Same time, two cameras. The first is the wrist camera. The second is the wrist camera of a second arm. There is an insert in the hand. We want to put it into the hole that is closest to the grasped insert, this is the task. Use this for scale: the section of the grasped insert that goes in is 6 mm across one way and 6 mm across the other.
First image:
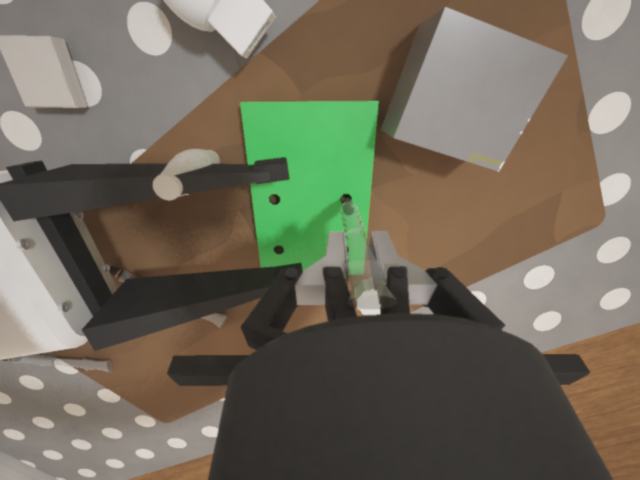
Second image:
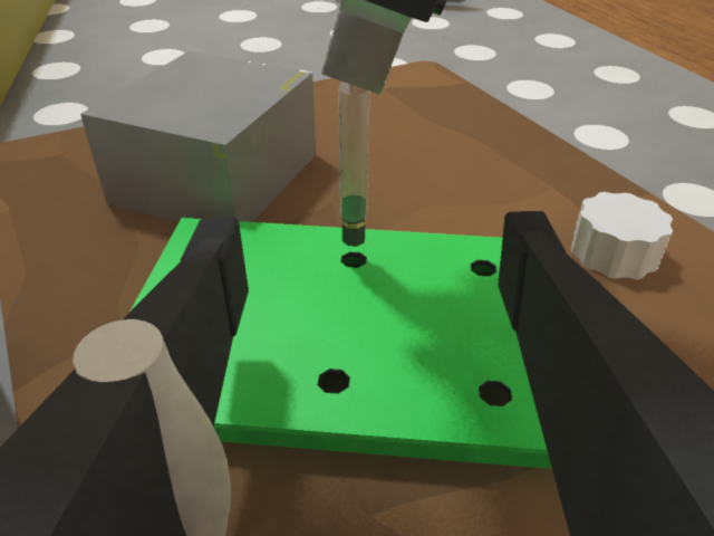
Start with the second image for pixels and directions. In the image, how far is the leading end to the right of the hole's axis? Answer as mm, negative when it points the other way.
0.0
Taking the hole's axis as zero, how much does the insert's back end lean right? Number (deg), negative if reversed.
0
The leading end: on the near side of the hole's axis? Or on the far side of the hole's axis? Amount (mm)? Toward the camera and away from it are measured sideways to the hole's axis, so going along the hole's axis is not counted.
0.0 mm
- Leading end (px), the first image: (346, 202)
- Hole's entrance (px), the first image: (345, 198)
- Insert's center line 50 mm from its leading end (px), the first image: (357, 242)
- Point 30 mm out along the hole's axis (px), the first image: (351, 218)
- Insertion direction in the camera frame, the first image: [0.00, -0.49, 0.87]
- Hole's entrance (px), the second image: (353, 259)
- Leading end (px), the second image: (353, 240)
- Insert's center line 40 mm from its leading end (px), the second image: (354, 97)
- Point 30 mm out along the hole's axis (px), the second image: (353, 162)
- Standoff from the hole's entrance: 6.6 mm
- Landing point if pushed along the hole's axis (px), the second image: (353, 259)
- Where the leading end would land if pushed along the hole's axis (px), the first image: (345, 198)
